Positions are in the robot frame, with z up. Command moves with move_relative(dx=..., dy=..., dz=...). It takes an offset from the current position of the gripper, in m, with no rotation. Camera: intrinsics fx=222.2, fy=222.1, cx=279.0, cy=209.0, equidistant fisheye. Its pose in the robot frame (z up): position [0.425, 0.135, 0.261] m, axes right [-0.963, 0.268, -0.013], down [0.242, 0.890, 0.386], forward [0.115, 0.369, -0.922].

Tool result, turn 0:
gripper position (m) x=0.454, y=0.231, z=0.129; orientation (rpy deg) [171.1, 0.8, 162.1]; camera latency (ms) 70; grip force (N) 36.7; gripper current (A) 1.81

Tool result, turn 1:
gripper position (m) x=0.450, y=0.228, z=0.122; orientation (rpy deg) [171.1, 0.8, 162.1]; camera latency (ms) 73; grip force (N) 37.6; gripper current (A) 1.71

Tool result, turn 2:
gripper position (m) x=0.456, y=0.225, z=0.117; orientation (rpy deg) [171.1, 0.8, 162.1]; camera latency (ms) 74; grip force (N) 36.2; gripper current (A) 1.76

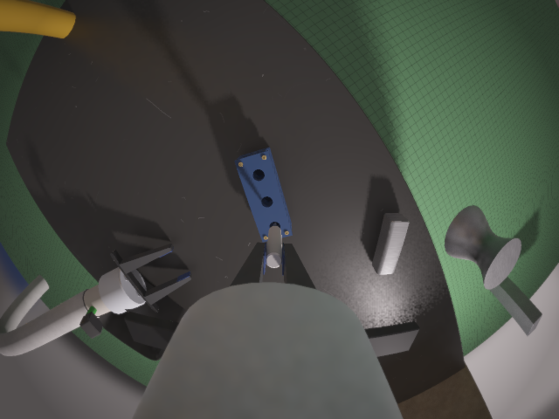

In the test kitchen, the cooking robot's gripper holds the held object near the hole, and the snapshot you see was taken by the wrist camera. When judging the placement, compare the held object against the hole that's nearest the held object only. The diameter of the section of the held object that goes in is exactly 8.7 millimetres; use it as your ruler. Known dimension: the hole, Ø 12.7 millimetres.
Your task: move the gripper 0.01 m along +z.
move_relative(dx=0.000, dy=0.000, dz=0.010)
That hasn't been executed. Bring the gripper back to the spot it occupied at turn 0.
move_relative(dx=-0.002, dy=0.006, dz=0.012)
